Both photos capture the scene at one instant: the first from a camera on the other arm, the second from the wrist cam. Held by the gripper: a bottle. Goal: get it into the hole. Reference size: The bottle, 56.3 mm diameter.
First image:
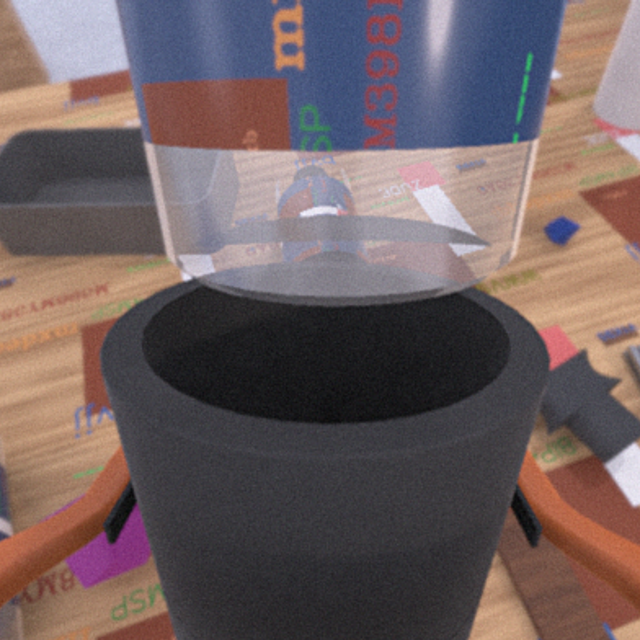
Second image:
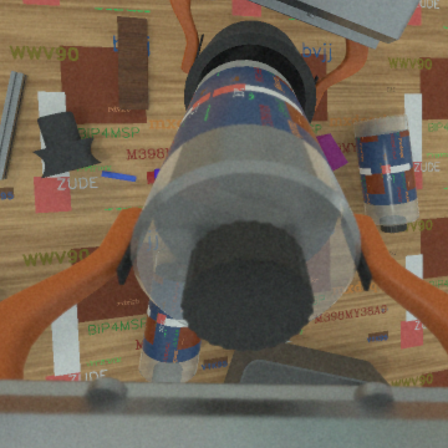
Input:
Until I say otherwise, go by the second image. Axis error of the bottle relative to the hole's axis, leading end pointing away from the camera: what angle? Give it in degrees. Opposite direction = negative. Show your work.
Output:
If it were straight, the bottle would be seen about 19° from end-on
It's seen about 19° from end-on
Its rear end leans 19 - 19 = 0°
Answer: 0

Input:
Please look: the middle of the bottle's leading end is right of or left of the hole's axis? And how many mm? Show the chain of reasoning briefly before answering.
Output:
Leading end at (244, 113), hole at (250, 102)
Gap along the axis ≈ 12.2 mm
Pushed straight in, it lands at (245, 106)
Its miss has a component of 4.7 px left
Scale that way ≈ 1.77 px/mm
Offset = 4.7 / 1.77 = 2.7 mm
Answer: left, 2.7 mm

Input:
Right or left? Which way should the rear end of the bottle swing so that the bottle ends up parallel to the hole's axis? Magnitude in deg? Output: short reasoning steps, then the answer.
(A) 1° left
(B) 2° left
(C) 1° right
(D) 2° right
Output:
Leading end at (244, 113)
50 mm back along its center line: (245, 153)
If it were straight, that would be at (241, 153)
The difference has a component of 3.9 px right
At about 2.46 px/mm, that's 3.9 / 2.46 = 1.6 mm
Its rear end leans asin(1.6 / 50) = 2° that way, so its leading end points left
Answer: B
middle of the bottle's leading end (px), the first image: (340, 247)
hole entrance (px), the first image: (327, 319)
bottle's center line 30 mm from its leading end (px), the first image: (340, 27)
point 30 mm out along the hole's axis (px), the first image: (330, 129)
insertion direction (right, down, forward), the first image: [-0.02, 0.86, 0.51]
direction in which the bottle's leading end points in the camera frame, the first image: [0.01, 0.85, 0.52]
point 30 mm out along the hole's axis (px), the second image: (249, 121)
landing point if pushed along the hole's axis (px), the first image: (338, 313)
